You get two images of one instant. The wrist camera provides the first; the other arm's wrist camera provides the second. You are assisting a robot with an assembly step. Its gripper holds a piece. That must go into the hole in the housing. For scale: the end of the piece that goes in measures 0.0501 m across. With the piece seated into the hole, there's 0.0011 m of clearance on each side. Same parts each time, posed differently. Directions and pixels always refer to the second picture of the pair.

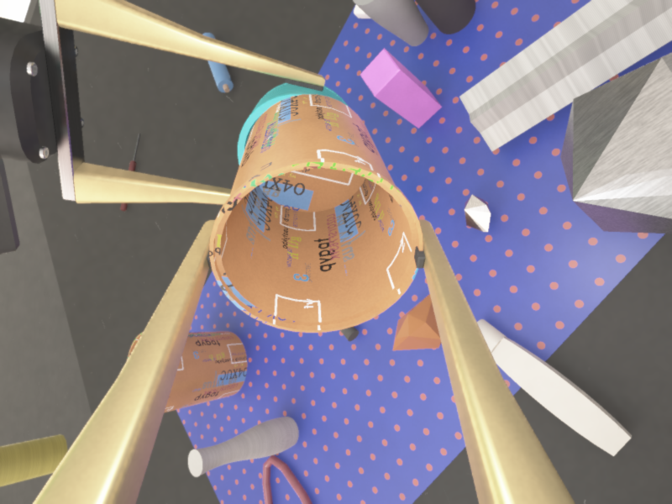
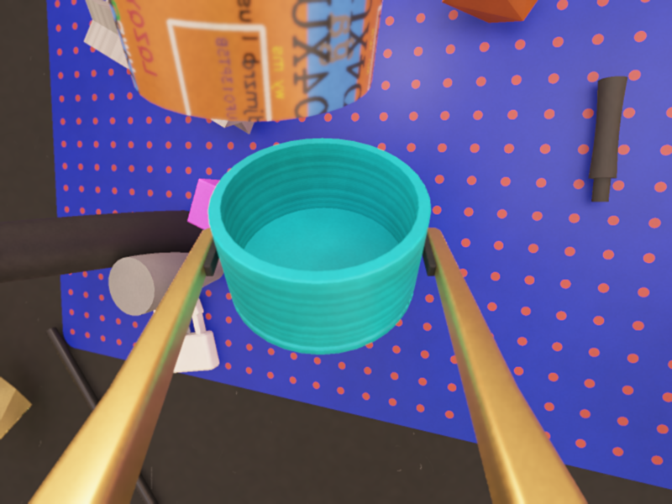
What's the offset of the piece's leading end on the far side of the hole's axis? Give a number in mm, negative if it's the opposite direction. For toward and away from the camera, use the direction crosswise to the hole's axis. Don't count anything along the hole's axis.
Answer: +5.8
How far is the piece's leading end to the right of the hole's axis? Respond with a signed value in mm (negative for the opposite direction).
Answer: -12.2
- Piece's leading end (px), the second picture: [257, 72]
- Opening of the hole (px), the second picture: [319, 196]
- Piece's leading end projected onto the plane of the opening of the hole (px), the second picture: [273, 186]

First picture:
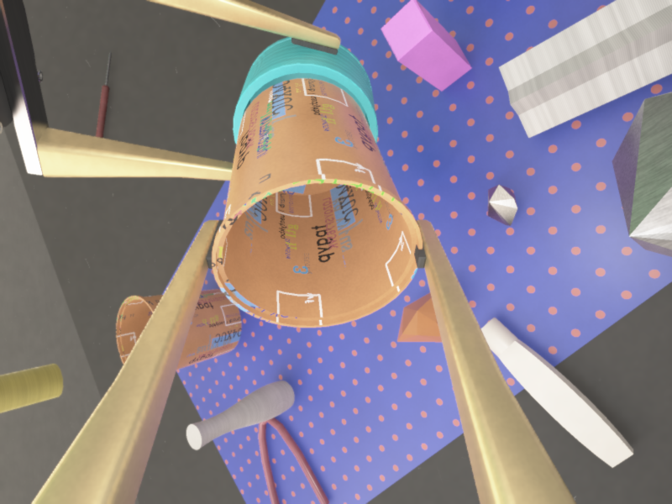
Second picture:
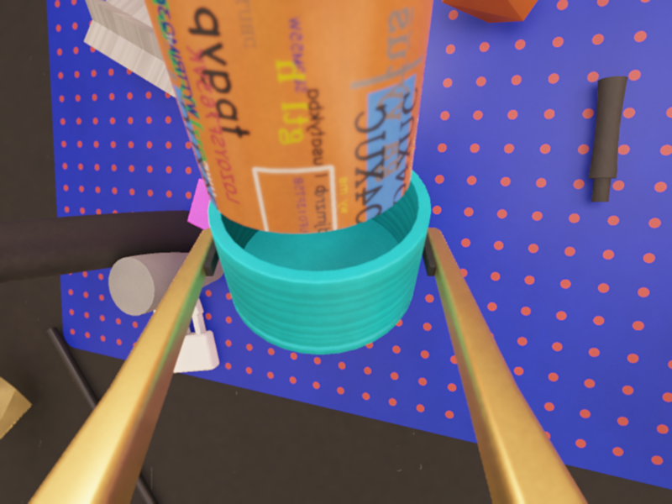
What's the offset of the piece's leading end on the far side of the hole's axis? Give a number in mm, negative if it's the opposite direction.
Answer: -0.6
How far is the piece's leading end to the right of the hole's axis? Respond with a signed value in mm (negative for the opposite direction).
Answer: -2.4
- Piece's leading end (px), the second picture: [309, 171]
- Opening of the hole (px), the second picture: [319, 196]
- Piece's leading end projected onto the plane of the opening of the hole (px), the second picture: [310, 198]

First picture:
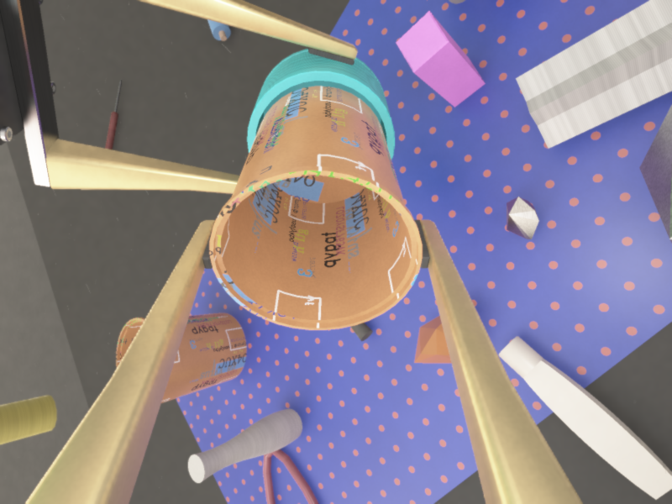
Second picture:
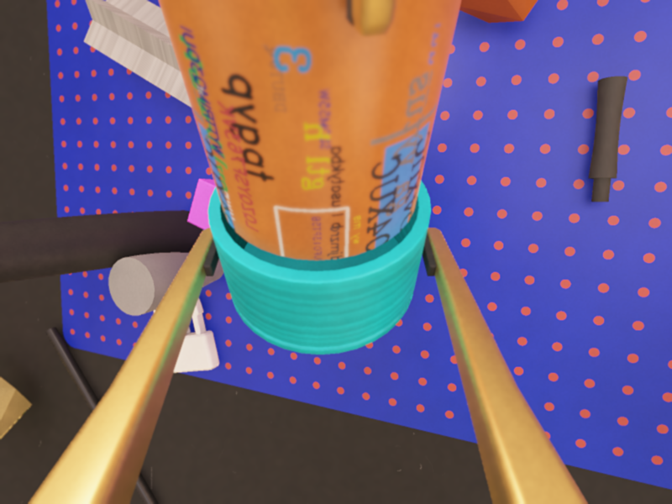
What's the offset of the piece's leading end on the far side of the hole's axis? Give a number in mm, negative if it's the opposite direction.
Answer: 0.0
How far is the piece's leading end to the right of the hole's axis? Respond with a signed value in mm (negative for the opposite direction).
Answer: 0.0
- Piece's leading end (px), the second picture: [319, 189]
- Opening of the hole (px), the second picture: [319, 196]
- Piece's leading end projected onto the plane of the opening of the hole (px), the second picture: [319, 196]
